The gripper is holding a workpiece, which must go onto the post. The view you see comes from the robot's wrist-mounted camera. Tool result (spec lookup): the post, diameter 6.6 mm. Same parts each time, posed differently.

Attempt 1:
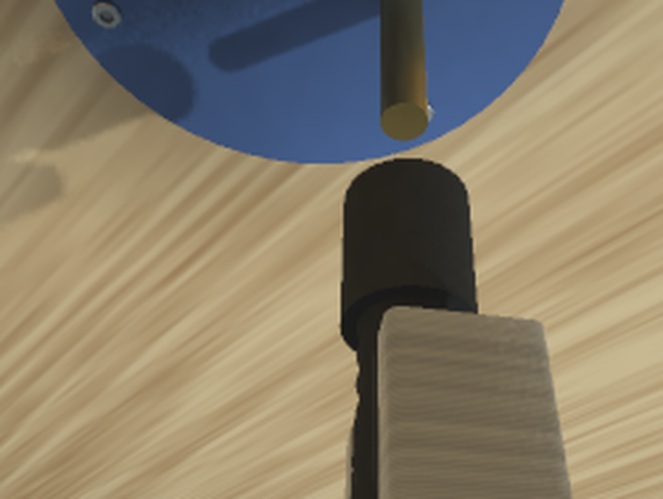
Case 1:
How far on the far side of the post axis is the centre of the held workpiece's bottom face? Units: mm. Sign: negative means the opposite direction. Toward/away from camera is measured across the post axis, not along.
0
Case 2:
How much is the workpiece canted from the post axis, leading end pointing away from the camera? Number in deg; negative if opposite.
0

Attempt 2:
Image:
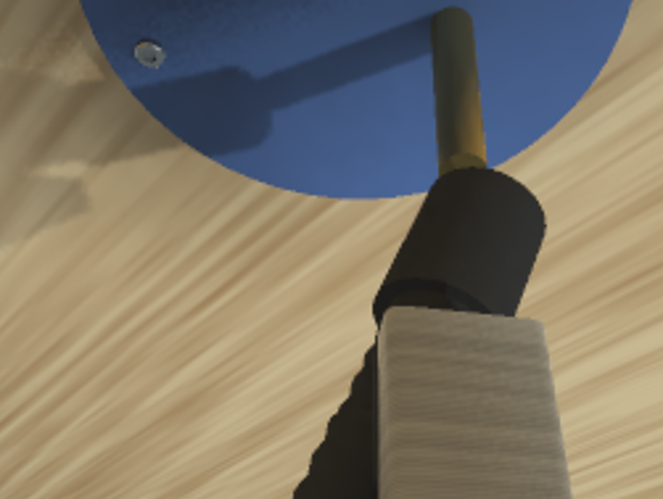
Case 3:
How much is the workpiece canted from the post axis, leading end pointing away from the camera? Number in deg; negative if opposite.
+7

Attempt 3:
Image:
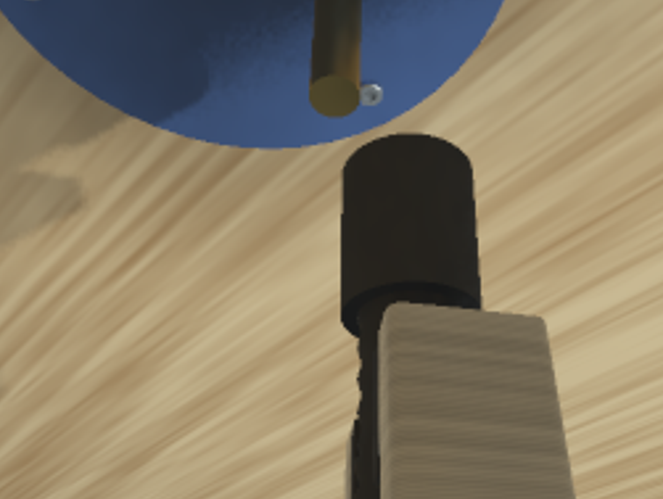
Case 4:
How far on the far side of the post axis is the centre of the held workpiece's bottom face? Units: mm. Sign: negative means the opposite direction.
+2
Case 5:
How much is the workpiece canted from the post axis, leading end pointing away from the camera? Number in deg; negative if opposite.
-8

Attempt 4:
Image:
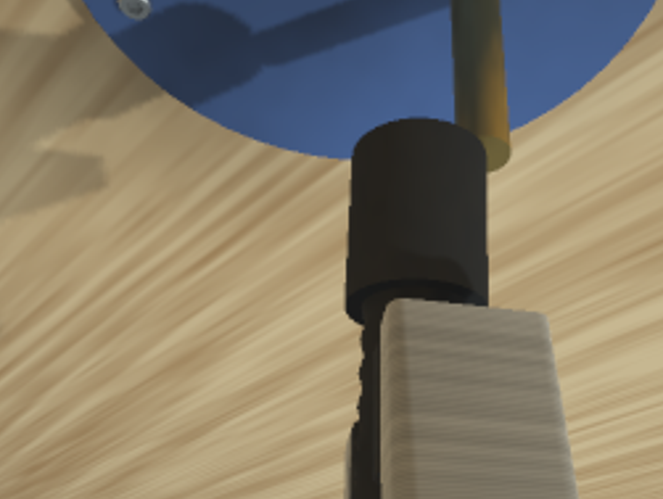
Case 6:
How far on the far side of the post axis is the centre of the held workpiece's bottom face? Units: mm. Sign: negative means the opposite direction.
-2
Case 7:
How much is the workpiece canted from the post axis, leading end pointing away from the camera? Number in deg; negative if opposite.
-7

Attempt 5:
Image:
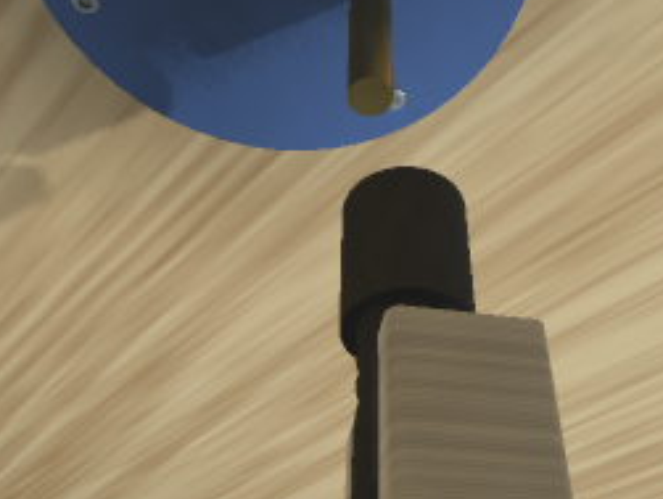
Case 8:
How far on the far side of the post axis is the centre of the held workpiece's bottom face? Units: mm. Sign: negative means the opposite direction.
+2
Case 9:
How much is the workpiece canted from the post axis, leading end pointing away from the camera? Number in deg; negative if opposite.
+1

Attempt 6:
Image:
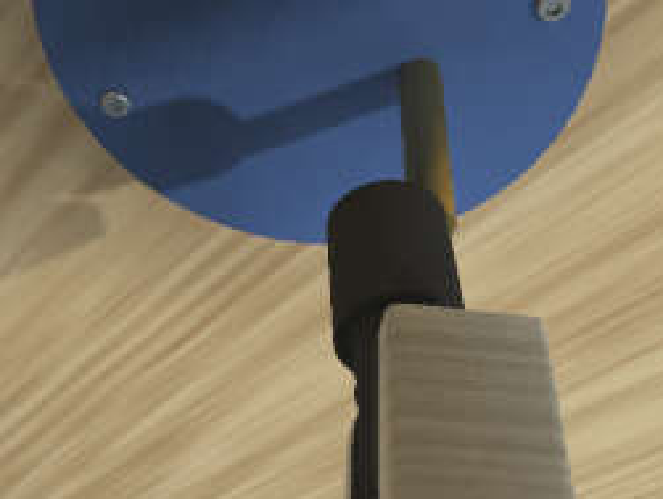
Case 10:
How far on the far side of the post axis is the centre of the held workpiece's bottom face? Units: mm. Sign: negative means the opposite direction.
-1
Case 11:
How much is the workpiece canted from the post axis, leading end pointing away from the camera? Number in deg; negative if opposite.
+4

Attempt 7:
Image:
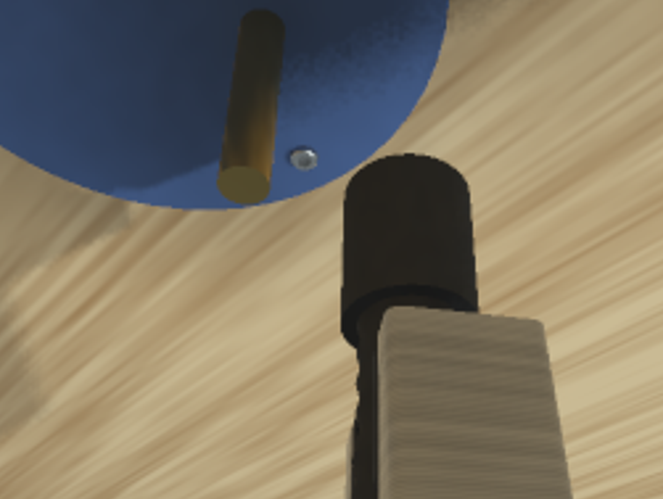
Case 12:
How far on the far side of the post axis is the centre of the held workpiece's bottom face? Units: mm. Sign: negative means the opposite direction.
0
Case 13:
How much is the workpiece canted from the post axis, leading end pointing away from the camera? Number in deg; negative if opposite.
-1

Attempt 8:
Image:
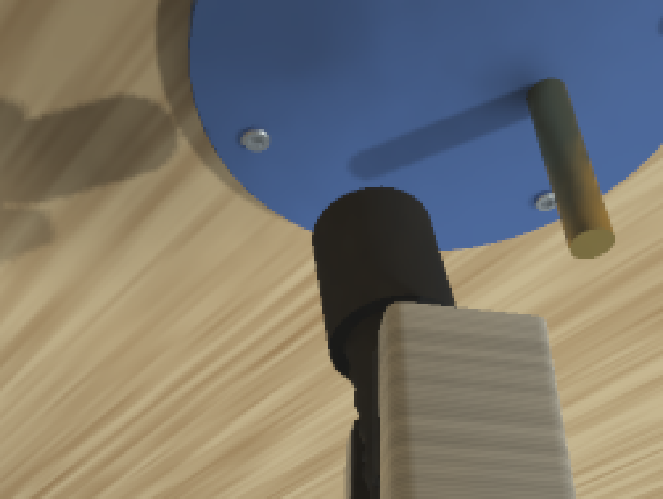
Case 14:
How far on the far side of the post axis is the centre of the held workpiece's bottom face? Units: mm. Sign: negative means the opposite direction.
-15
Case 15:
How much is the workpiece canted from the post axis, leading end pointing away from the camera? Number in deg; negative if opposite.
+7
